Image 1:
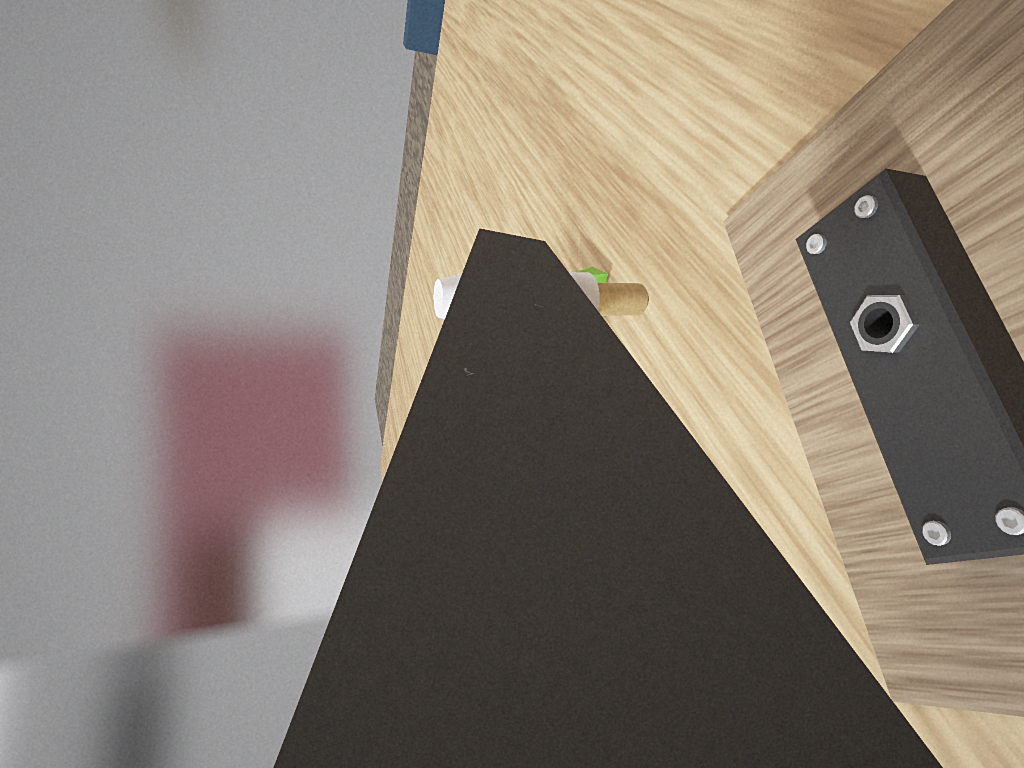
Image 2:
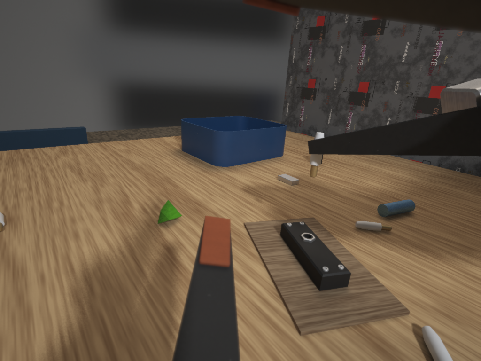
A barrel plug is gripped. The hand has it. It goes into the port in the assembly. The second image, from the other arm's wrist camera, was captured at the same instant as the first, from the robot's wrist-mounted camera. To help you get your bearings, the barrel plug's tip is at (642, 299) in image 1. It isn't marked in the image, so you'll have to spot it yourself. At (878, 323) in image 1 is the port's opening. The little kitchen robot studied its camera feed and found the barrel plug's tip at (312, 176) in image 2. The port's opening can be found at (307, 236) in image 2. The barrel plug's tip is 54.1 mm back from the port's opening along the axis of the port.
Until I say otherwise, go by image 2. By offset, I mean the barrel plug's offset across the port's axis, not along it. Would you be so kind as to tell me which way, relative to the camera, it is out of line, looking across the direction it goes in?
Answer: Away from the camera
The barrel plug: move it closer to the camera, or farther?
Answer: Closer
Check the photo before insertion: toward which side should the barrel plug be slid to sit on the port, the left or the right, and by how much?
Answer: The right, 4.0 mm
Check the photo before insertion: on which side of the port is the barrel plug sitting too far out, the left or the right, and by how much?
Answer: The left, 4.0 mm
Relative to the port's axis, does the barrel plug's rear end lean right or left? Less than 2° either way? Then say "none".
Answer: none
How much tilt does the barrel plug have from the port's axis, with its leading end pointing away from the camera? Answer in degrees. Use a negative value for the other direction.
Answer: 2
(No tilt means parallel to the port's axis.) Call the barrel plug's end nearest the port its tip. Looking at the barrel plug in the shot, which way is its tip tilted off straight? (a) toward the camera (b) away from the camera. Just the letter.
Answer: b
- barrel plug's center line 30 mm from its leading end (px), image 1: (476, 298)
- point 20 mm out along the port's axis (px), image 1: (805, 321)
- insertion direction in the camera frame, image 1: [0.93, -0.02, 0.37]
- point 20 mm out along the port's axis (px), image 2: (311, 215)
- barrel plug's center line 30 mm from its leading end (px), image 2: (318, 140)
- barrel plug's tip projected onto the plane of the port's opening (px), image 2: (303, 233)
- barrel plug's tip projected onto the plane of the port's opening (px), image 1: (861, 309)
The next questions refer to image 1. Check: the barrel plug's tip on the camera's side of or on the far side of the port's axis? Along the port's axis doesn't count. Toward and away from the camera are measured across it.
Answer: far side
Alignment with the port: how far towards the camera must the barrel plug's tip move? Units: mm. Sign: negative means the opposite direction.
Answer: 4.0
